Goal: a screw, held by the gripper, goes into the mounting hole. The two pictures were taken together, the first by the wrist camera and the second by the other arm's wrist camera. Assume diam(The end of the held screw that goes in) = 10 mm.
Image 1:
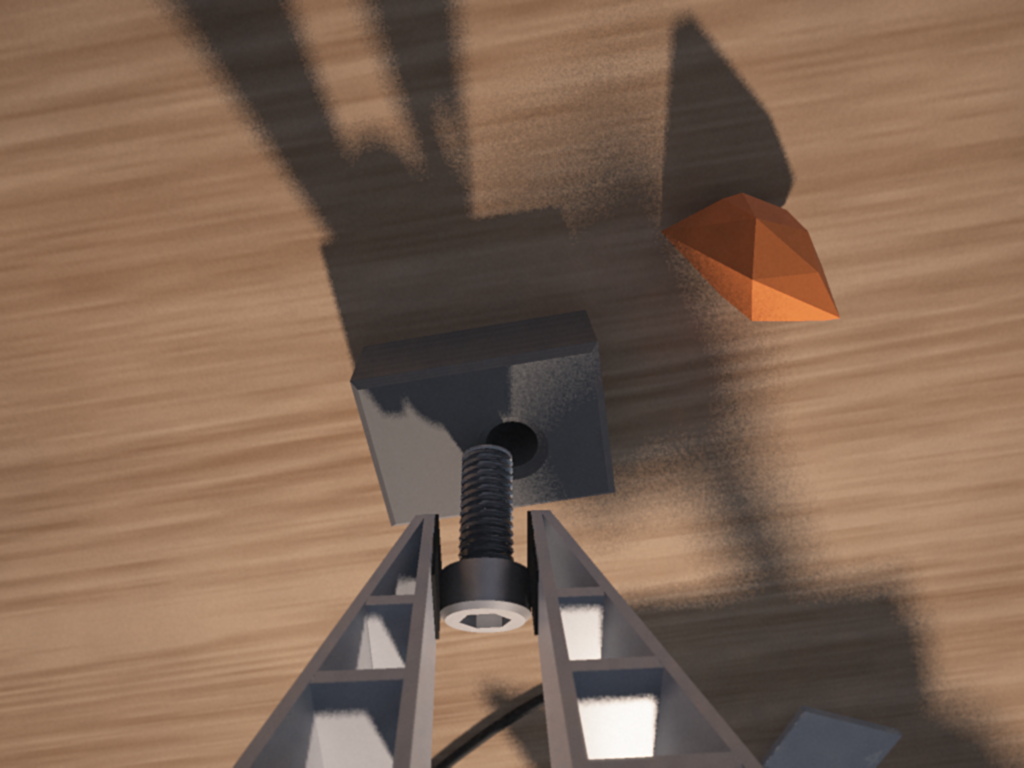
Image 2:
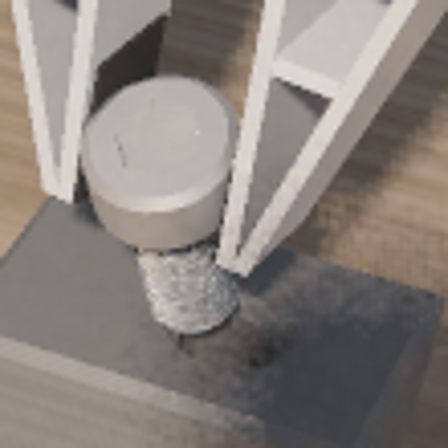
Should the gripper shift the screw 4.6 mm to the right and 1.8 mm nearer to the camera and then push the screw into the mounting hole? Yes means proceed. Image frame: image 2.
No. Swing the screw's tail end 12° to the right and 28° further from the camera, pivoting on its tip. Then make that move, and guide it straight in.
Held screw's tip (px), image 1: (487, 456)
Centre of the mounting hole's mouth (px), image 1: (512, 449)
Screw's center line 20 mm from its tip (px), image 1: (486, 555)
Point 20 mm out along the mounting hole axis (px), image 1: (516, 509)
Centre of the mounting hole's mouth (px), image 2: (230, 329)
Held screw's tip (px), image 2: (194, 295)
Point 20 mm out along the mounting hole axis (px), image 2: (265, 172)
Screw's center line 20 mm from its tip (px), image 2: (172, 199)
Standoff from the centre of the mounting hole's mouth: 2.4 mm
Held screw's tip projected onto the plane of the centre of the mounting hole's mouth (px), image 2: (190, 313)
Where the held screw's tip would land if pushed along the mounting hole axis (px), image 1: (487, 449)
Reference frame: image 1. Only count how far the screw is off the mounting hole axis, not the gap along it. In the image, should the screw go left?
No
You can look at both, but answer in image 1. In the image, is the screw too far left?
Yes
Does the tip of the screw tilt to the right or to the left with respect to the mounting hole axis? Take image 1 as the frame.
Right
